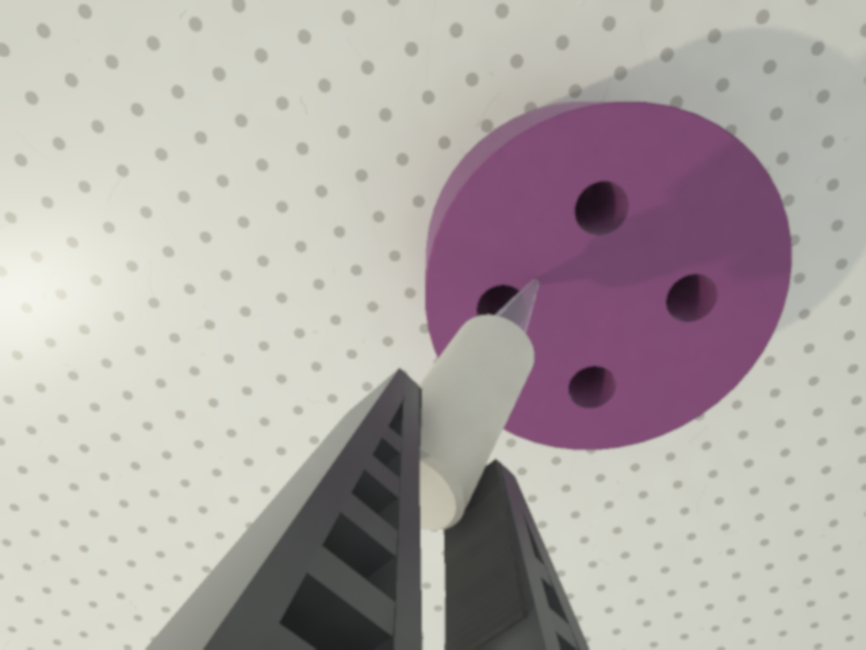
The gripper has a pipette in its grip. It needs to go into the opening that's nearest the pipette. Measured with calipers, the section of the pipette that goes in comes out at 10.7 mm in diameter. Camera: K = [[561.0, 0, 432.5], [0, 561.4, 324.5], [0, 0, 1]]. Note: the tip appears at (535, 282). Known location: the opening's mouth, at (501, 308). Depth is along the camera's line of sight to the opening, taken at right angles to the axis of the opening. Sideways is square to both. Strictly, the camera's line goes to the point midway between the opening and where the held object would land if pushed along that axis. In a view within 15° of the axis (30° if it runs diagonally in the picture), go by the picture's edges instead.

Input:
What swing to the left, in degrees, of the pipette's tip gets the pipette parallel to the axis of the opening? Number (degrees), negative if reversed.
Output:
24.6
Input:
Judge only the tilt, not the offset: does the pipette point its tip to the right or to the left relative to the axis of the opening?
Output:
Right
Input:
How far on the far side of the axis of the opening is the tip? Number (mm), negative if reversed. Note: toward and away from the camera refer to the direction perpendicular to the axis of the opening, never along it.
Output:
-3.1
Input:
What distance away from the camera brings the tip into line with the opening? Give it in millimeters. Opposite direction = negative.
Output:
3.1
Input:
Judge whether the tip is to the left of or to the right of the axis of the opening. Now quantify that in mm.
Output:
10.9 mm right
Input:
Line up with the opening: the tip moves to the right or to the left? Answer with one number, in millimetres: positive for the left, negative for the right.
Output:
10.9
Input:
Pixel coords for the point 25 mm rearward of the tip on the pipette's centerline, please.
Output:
(508, 327)
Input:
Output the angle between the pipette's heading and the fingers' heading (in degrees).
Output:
24.5
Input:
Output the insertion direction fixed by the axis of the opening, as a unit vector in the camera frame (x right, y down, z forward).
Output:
[0.00, -0.37, 0.93]
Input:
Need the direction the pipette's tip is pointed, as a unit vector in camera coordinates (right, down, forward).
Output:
[0.39, -0.47, 0.79]
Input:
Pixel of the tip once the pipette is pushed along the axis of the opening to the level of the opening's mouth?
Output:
(535, 281)
